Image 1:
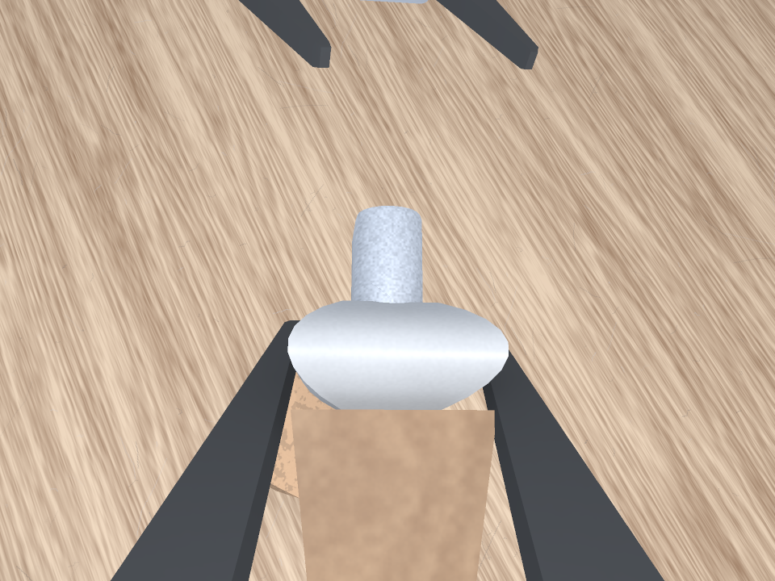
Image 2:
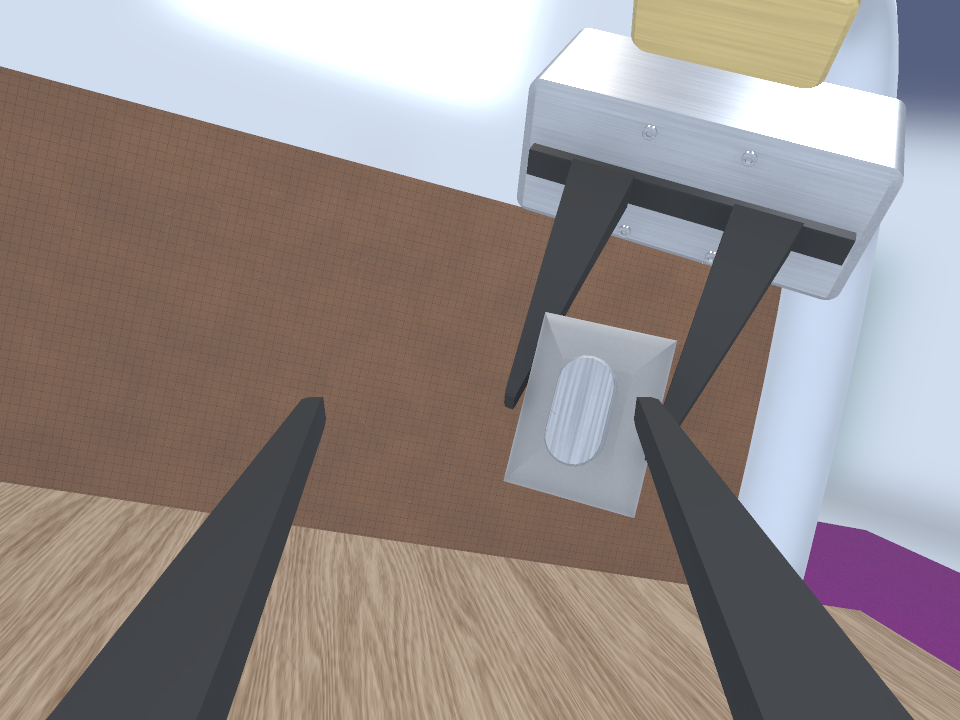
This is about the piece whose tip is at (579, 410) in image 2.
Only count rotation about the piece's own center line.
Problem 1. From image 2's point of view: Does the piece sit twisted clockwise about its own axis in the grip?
No

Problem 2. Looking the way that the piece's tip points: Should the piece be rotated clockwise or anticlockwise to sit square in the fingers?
Anticlockwise

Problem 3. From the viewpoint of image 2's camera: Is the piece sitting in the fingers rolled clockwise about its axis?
No
